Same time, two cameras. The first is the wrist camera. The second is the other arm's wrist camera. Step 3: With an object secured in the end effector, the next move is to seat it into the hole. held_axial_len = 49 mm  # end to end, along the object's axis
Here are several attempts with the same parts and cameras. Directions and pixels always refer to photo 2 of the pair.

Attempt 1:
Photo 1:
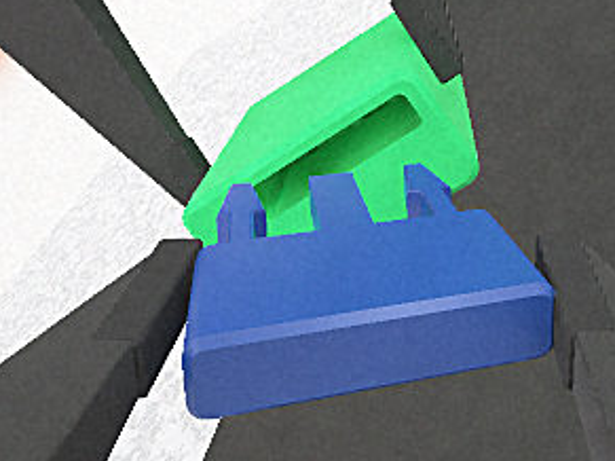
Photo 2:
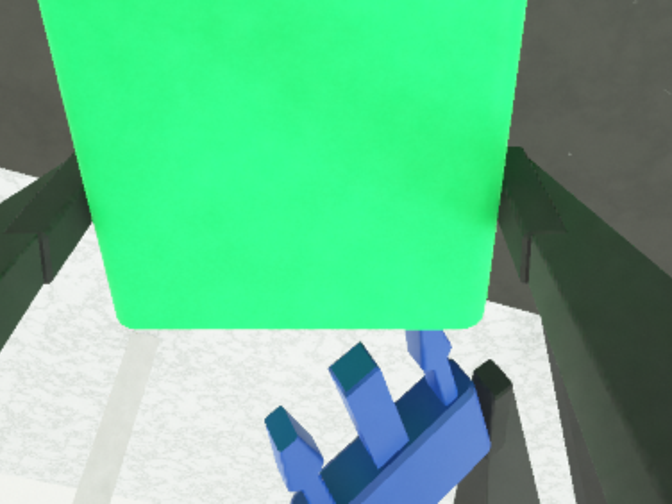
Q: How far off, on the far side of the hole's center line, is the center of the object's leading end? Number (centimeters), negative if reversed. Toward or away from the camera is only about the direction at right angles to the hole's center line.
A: -0.09
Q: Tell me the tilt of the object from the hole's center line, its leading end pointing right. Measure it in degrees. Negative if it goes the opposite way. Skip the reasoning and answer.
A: -14
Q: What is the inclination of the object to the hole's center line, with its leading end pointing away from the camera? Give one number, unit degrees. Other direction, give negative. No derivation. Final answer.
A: -2
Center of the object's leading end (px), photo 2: (352, 366)

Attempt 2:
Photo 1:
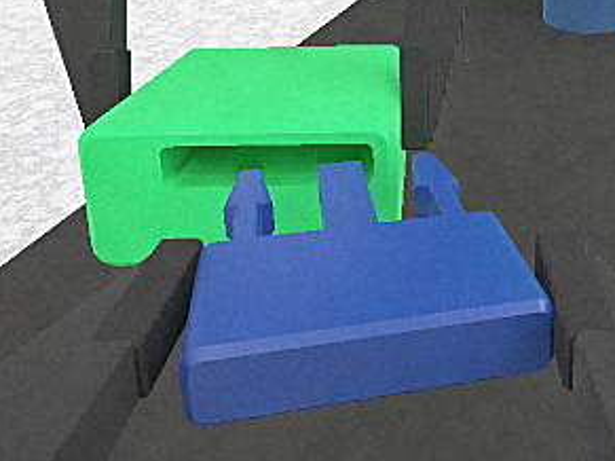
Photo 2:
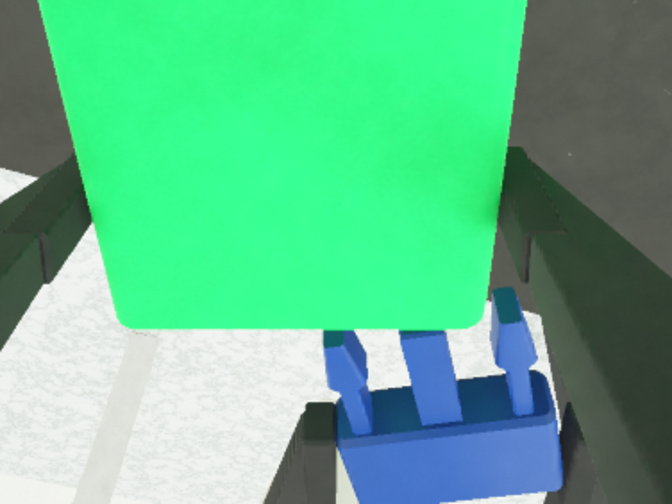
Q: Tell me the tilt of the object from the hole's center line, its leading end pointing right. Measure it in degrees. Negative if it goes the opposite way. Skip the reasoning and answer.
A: -12
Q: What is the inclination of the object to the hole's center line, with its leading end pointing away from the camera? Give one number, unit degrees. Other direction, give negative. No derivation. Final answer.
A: -1
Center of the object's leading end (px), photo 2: (419, 316)

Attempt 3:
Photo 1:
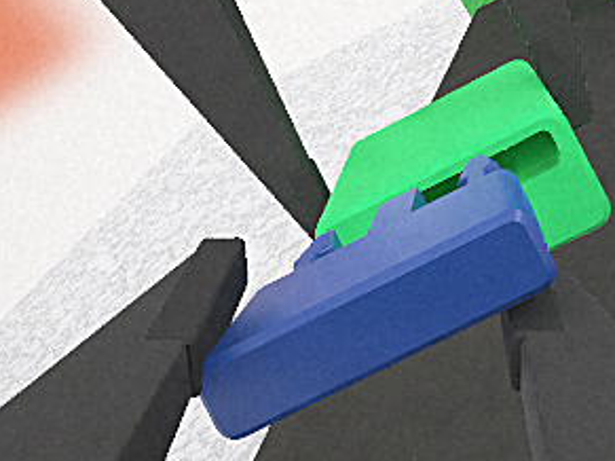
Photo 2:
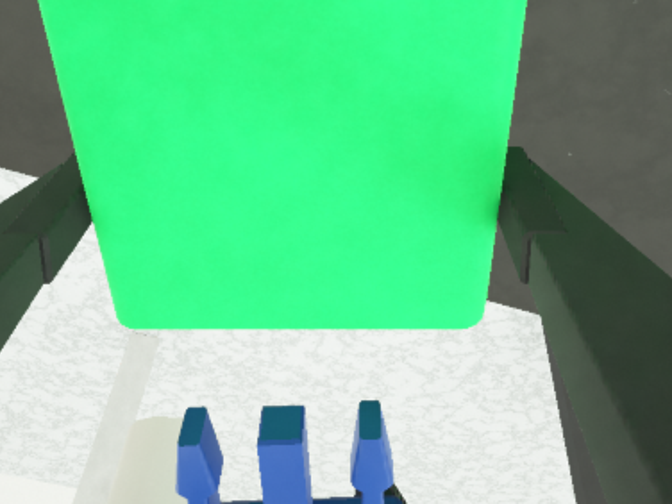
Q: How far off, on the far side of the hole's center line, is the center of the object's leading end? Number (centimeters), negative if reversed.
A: -0.72
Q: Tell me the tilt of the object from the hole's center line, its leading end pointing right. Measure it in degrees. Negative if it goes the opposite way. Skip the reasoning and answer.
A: -1
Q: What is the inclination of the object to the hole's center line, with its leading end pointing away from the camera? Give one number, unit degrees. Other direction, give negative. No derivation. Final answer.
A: +7
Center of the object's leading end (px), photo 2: (281, 422)

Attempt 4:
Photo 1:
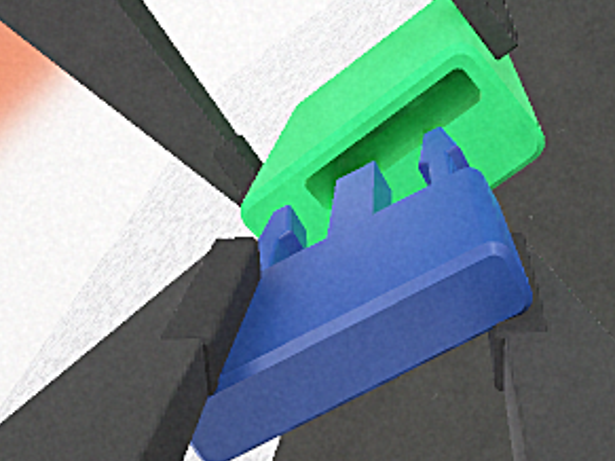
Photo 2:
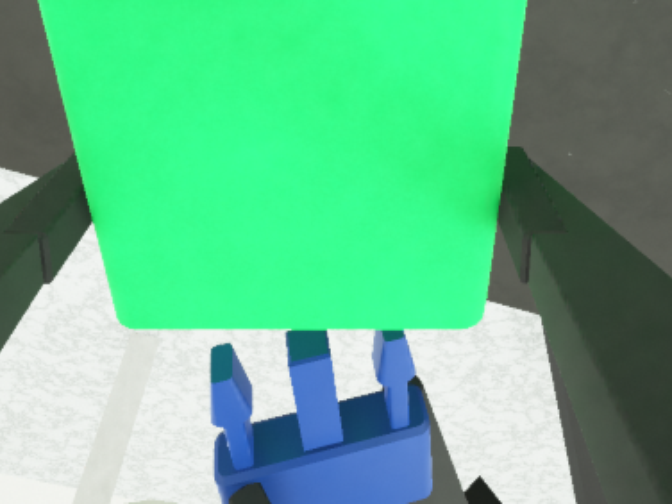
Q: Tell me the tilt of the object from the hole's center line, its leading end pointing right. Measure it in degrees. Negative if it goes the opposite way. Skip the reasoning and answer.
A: -4
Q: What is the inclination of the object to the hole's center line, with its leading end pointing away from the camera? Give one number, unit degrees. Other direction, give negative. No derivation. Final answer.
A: +1
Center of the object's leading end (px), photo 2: (307, 342)

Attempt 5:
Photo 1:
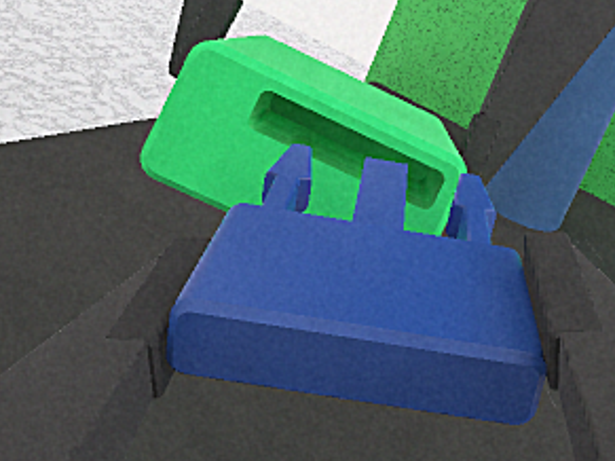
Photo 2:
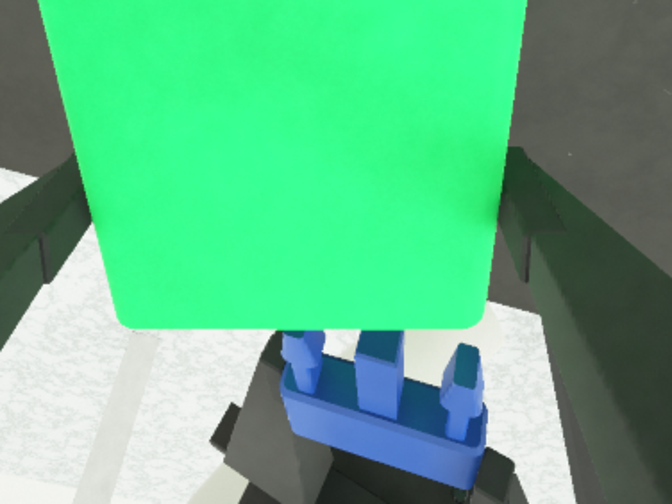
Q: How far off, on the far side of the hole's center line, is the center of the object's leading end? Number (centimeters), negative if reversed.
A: -0.06
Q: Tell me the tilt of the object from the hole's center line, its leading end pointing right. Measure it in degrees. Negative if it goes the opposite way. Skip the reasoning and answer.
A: -2
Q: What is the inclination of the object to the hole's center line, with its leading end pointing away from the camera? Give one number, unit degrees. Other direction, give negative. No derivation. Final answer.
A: -12
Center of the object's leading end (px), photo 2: (379, 340)

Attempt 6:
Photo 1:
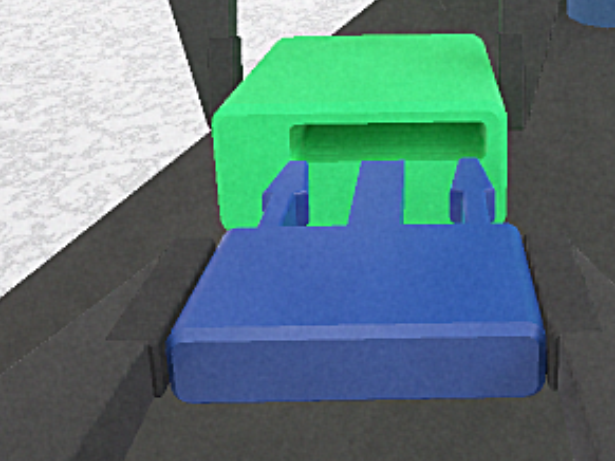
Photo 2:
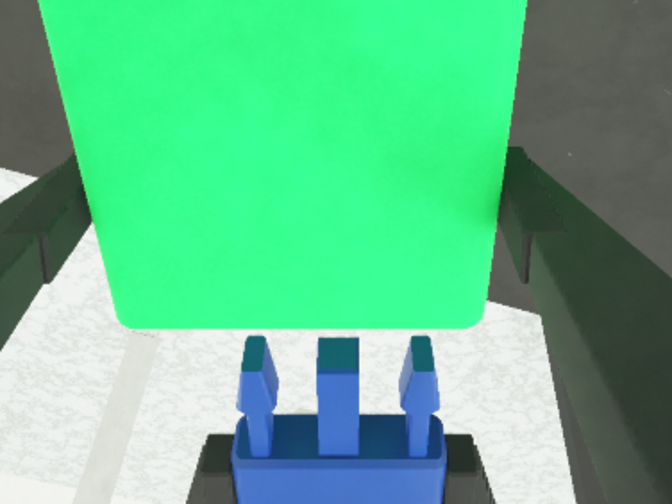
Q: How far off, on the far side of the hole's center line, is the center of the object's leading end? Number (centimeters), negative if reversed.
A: 0.00
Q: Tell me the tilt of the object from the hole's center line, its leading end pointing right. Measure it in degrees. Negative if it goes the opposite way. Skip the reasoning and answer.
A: 0
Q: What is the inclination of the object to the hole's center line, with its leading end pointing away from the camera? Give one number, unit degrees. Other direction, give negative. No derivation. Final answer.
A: 0
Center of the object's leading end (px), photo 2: (337, 353)
